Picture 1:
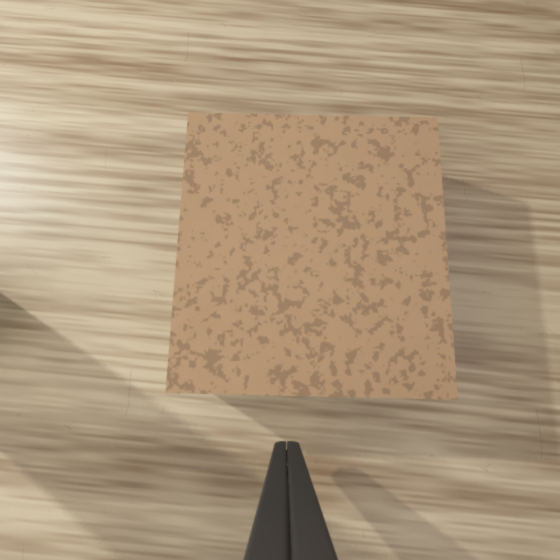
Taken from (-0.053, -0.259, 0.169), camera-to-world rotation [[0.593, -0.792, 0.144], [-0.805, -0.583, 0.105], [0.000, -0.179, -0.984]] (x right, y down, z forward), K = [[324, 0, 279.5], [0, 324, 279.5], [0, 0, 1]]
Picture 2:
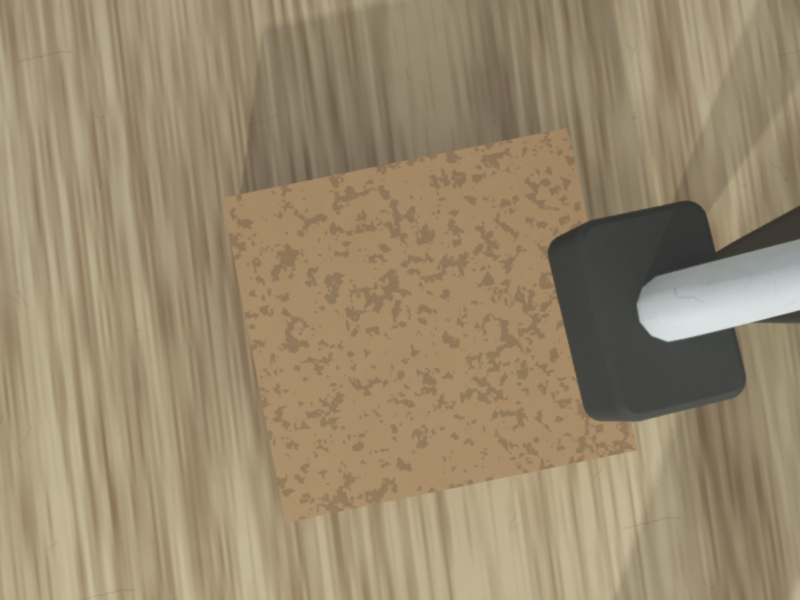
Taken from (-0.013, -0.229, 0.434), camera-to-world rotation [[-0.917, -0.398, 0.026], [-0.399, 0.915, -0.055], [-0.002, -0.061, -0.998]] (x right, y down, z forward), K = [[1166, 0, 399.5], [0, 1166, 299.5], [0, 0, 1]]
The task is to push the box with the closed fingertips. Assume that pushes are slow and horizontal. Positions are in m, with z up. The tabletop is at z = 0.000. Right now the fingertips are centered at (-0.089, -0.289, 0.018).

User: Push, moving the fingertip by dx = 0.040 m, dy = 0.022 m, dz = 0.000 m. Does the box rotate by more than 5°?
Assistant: No

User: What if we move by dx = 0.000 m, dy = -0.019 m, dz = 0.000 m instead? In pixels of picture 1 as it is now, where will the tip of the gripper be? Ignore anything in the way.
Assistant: (323, 475)

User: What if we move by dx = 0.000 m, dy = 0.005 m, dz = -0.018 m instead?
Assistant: (277, 427)

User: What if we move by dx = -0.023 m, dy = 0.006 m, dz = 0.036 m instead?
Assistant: (231, 536)
